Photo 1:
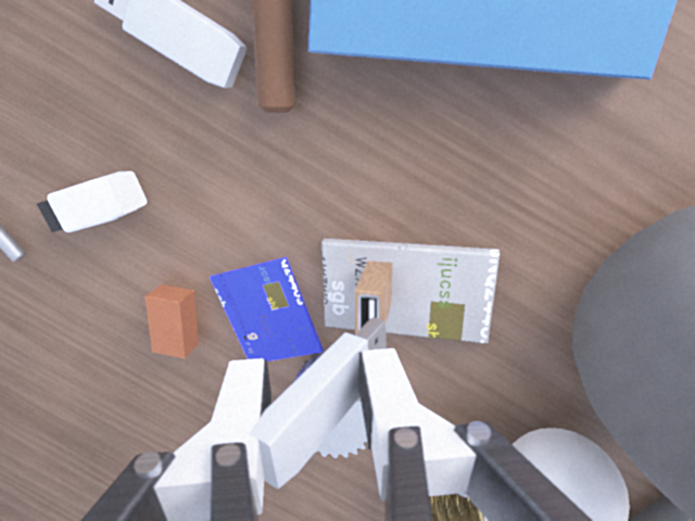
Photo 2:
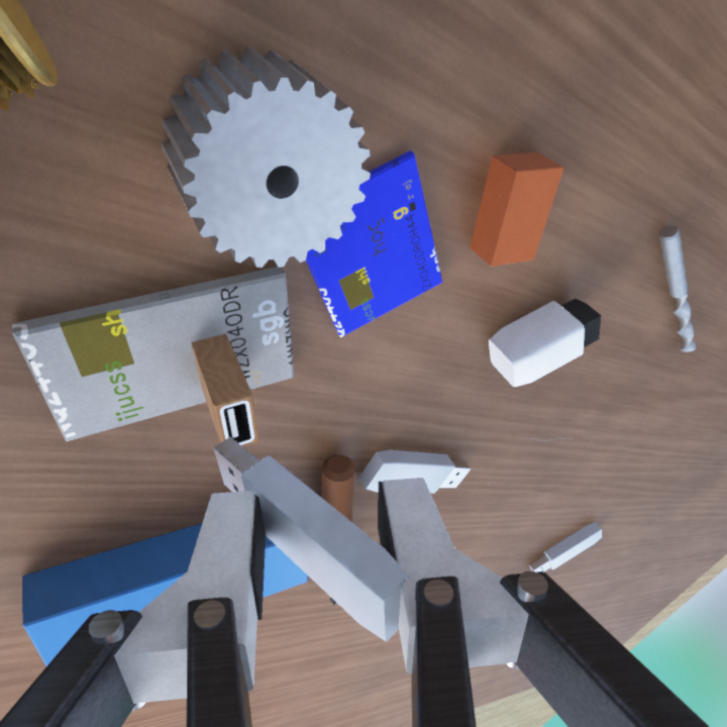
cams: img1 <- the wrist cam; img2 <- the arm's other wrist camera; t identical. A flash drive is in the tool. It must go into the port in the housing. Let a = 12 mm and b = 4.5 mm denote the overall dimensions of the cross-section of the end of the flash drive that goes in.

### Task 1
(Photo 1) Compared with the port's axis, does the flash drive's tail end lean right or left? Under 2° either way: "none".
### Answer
Left
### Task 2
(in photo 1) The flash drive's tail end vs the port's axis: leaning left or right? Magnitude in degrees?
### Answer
Left, 19°
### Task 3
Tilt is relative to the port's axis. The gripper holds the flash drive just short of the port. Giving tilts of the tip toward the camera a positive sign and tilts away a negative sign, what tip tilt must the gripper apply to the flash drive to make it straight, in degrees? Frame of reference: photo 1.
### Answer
-11°
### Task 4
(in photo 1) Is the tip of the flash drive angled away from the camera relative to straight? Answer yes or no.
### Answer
no
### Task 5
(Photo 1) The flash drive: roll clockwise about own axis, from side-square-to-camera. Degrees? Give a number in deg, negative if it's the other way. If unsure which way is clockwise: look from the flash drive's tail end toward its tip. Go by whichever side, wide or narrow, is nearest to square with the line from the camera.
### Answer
-34
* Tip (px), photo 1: [379, 335]
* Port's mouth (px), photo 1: [368, 314]
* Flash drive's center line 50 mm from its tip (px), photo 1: [263, 461]
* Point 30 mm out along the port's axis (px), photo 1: [348, 373]
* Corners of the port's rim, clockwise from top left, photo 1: [360, 296], [377, 297], [376, 332], [360, 331]
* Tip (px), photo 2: [226, 460]
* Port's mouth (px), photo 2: [237, 424]
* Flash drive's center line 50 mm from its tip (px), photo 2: [397, 609]
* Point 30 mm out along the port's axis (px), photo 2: [277, 527]
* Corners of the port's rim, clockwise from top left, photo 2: [222, 409], [245, 402], [251, 439], [230, 445]
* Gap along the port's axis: 1.00 cm
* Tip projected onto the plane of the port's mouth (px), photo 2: [216, 429]
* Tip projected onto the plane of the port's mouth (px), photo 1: [384, 318]
